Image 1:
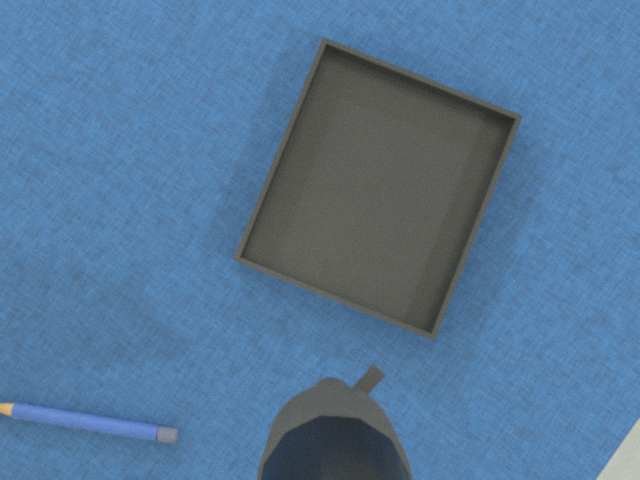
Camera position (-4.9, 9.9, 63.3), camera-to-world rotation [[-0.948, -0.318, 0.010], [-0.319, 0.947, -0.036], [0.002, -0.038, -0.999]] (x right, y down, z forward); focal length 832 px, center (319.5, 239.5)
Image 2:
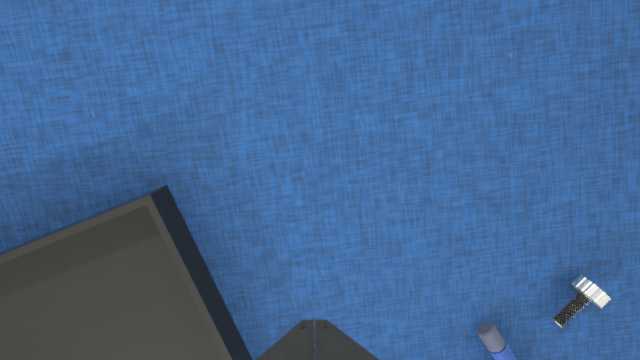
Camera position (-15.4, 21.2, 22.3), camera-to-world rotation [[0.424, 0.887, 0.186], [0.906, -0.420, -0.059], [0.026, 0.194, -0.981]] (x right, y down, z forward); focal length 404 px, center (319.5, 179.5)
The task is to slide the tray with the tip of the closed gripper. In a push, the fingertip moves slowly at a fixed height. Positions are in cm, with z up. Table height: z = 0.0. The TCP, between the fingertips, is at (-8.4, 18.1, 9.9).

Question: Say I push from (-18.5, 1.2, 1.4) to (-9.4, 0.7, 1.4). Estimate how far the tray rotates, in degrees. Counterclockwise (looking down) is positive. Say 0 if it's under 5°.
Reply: 9
